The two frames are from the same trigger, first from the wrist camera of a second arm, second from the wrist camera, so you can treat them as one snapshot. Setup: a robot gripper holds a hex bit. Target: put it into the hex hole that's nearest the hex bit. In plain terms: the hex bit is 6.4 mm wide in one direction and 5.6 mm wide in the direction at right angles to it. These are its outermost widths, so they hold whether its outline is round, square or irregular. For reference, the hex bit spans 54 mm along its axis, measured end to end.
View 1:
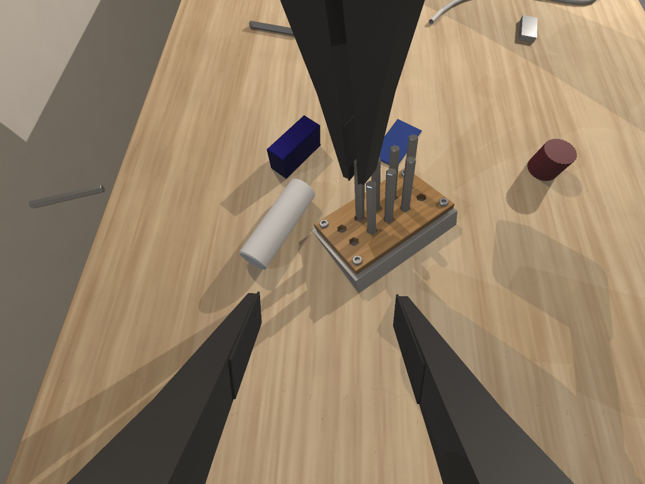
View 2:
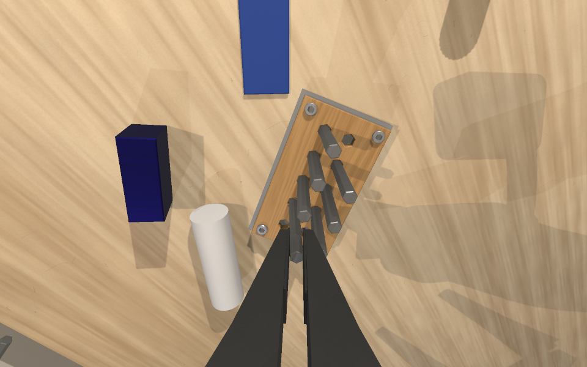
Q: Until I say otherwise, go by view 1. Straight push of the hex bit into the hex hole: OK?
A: Not yet. Swing the hex bit's back end 2° away from the camera, pivoting on its tip. Twist it 21° clockwise, as seen from its back end. Shift the hex bit 0.8 mm left and 0.6 mm towards the camera. Then slide it straight in.
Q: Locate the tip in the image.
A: (360, 215)
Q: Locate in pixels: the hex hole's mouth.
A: (359, 217)
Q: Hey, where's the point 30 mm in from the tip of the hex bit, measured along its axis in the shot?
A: (359, 187)
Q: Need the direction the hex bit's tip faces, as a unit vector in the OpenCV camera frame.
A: [0.11, 0.53, 0.84]
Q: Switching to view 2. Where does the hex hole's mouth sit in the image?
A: (293, 203)
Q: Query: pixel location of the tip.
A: (293, 202)
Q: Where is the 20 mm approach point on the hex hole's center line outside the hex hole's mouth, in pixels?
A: (292, 218)
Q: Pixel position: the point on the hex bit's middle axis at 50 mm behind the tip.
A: (296, 252)
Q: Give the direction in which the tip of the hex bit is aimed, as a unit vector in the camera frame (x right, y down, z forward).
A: [-0.02, -0.36, 0.93]
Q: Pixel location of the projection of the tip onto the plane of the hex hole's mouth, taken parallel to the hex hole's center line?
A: (293, 201)
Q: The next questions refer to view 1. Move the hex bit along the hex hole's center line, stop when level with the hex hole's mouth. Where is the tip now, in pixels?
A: (360, 216)
